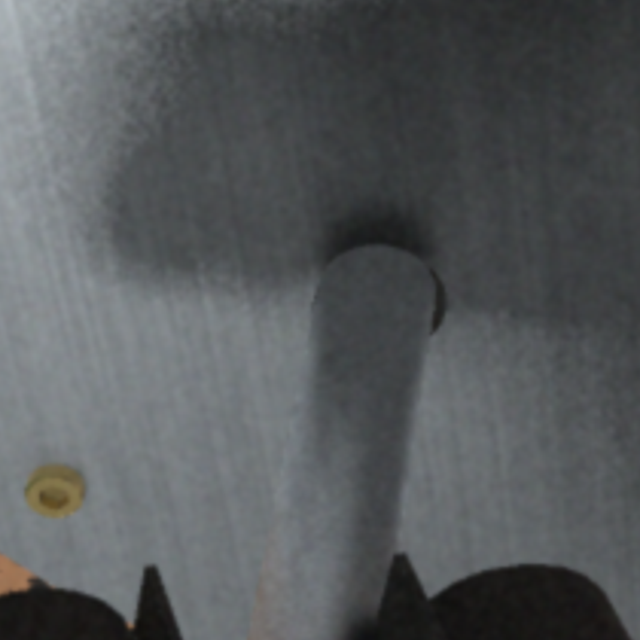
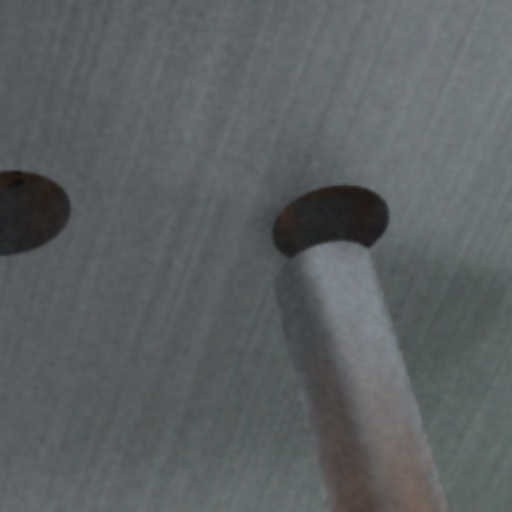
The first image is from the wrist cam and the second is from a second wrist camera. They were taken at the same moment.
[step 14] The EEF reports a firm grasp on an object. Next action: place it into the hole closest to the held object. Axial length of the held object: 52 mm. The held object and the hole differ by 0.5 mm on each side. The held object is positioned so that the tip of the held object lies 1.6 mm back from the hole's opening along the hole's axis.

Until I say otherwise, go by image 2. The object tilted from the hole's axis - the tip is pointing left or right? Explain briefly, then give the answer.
Tip at (322, 269)
10 mm back along its center line: (359, 408)
If it were straight, that would be at (345, 407)
The difference has a component of 14.2 px right
At about 16.71 px/mm, that's 14.2 / 16.71 = 0.8 mm
Its tail end leans asin(0.8 / 10) = 5° that way, so its tip points left
So: Left

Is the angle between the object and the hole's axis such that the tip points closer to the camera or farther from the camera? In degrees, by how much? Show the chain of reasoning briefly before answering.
If it were straight, the object would be seen about 53° from end-on
It's seen about 57° from end-on
Its tail end leans 57 - 53 = 4° farther from the camera, so its tip points closer to the camera
So: Closer, 4°

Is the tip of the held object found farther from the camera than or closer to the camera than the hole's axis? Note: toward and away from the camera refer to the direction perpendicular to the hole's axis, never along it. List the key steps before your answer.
Image 2: tip at (322, 269), hole at (331, 225)
Image 1: tip at (377, 288), hole at (379, 306)
Let g be the gap along the axis, d the offset away from image 2's camera, and s the offset to the right in image 2
s ≈ -1.0 mm
In image 2 it looks 2.6 mm out along the axis: 0.79 g + 0.61 d = 2.6
In image 1 it looks -1.1 mm out along the axis: 0.58 g - 0.72 d + 0.38 s = -1.1
Solving: g = 1.6 mm, d = 2.3 mm
So: Farther
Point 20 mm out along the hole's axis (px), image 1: (382, 514)
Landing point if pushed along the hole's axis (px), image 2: (319, 249)
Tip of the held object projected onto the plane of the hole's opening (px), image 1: (376, 273)
